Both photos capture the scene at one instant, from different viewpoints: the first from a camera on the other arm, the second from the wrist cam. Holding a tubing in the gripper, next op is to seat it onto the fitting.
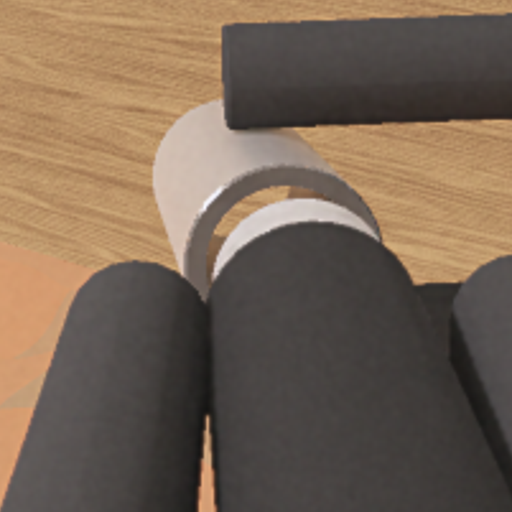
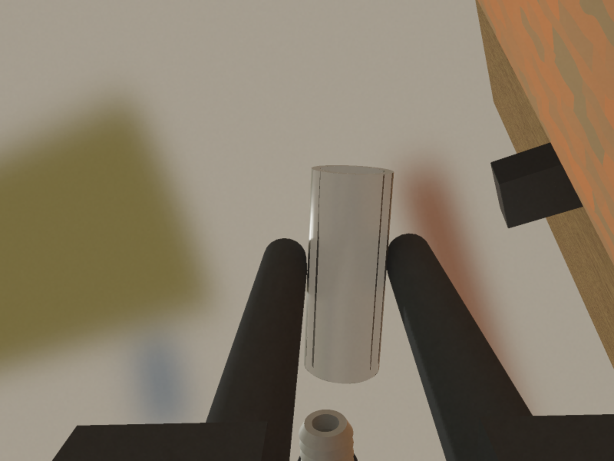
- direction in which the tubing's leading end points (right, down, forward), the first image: [0.08, 0.19, -0.98]
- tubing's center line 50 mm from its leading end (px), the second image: [351, 179]
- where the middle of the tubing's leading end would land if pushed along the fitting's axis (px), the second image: [343, 422]
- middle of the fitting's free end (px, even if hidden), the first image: [298, 273]
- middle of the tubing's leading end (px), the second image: [341, 364]
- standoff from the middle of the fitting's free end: 18.2 mm
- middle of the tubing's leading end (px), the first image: [285, 264]
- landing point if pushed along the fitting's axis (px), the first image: [299, 326]
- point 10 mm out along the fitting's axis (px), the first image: [290, 240]
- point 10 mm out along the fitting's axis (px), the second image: [324, 391]
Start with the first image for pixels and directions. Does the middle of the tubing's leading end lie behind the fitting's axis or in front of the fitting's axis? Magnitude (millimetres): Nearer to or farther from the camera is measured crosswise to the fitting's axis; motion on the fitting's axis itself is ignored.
behind, 4.9 mm
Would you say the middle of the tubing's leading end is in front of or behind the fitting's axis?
behind
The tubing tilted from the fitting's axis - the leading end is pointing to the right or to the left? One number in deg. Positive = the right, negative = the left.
5
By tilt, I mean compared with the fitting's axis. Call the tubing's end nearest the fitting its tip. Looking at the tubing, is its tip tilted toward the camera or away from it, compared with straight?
toward
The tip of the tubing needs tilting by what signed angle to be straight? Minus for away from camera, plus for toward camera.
-4°
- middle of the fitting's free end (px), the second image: [325, 422]
